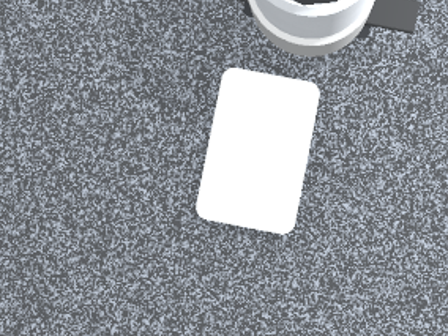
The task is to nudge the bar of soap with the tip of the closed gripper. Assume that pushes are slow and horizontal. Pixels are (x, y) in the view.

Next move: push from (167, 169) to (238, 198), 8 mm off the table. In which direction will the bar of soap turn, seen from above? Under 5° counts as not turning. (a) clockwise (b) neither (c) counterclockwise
c
